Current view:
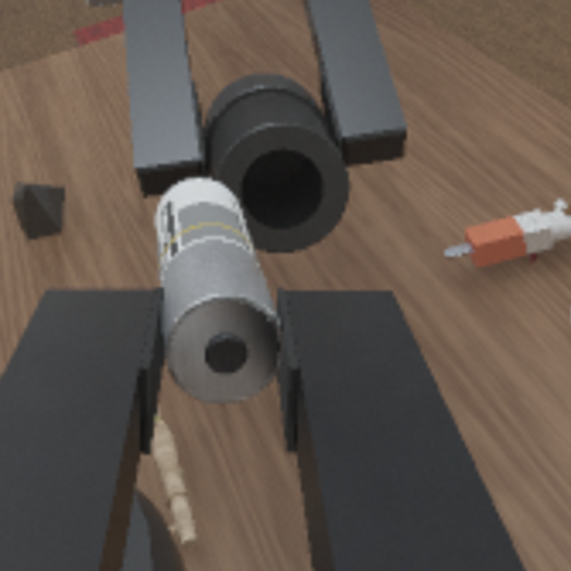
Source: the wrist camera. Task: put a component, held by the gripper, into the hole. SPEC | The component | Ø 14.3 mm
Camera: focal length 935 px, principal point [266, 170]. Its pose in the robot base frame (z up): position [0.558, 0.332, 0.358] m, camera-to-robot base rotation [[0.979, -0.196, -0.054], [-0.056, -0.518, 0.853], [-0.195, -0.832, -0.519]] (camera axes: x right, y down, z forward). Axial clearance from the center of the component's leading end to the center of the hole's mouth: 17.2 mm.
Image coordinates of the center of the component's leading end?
[198, 218]

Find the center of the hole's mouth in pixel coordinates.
[282, 189]

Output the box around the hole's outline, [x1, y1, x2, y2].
[240, 149, 323, 229]

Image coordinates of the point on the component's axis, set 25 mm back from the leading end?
[209, 273]

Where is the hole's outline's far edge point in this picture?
[288, 228]

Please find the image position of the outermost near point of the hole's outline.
[276, 149]

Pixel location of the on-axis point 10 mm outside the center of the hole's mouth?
[287, 205]

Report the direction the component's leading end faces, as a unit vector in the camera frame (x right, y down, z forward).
[-0.13, -0.26, 0.96]

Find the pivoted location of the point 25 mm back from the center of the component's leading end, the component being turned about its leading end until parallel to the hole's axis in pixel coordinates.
[198, 271]

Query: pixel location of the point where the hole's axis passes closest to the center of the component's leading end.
[291, 217]

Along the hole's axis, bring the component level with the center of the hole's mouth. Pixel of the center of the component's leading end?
[198, 190]

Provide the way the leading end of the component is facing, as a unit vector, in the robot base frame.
[-0.13, 0.96, -0.25]

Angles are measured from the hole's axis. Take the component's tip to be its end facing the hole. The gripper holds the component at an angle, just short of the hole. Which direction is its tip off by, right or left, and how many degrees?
Left, 3.4 degrees

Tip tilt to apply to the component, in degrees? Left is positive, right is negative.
-3.4°

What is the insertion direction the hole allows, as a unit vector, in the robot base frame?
[-0.07, 0.96, -0.27]

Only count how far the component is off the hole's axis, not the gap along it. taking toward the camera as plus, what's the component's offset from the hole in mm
+2.5 mm

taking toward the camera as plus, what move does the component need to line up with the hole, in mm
-2.5 mm

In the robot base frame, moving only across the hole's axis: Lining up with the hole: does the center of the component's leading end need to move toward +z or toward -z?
-z

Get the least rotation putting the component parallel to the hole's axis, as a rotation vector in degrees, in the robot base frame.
[-1, -1, -3]

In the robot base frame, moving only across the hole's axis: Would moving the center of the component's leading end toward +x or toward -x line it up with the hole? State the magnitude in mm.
15.3 mm +x

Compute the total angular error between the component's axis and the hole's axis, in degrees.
3.6
